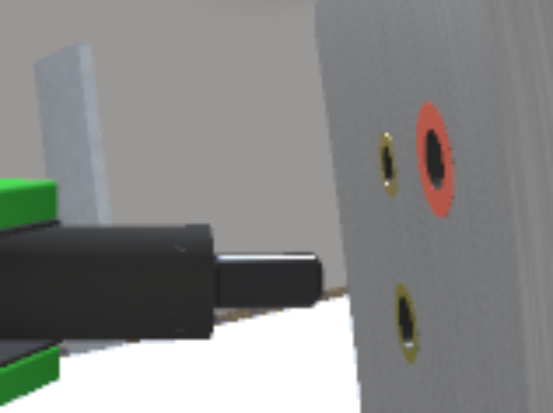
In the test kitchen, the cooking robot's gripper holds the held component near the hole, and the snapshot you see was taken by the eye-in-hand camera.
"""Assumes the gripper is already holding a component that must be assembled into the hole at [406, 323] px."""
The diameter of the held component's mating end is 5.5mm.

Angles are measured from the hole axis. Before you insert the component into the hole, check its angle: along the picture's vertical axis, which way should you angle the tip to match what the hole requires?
Up
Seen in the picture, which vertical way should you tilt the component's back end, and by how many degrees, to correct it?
Down, 6°
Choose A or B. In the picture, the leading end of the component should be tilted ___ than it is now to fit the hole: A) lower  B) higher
B
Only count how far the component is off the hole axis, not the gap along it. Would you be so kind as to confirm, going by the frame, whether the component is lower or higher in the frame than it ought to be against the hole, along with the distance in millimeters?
Higher, 6 mm
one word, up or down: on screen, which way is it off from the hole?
up
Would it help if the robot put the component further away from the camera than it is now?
Yes
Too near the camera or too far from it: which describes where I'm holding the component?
Too near the camera.
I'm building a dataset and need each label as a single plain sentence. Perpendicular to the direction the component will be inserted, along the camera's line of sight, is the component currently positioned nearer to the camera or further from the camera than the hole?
It is positioned nearer to the camera.
